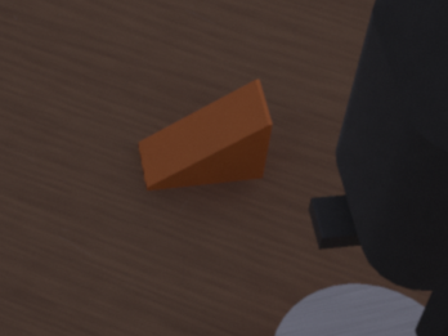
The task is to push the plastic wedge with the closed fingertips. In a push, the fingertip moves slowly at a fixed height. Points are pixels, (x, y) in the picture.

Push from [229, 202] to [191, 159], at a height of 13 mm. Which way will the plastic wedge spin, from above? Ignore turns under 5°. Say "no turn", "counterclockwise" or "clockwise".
clockwise
